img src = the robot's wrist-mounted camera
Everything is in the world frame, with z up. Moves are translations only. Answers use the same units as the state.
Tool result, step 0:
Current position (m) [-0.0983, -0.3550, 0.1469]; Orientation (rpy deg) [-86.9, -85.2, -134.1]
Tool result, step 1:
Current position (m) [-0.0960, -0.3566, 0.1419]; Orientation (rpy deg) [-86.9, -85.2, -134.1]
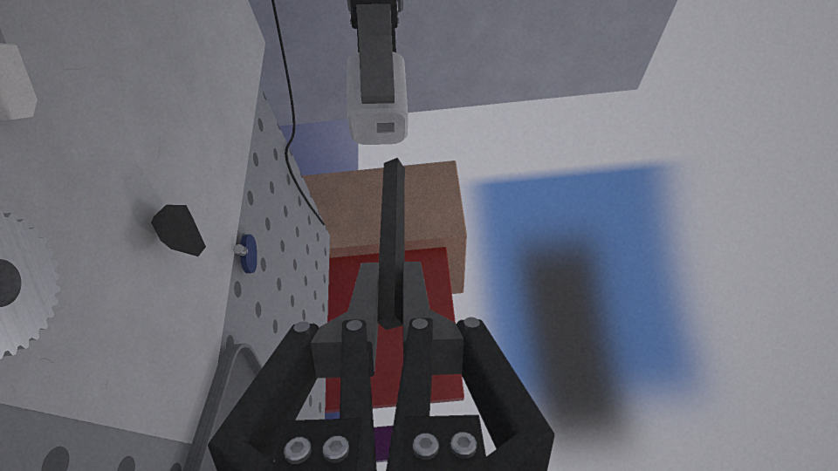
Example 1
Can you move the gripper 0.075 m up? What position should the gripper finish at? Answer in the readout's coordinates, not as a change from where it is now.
[-0.0960, -0.3566, 0.2169]
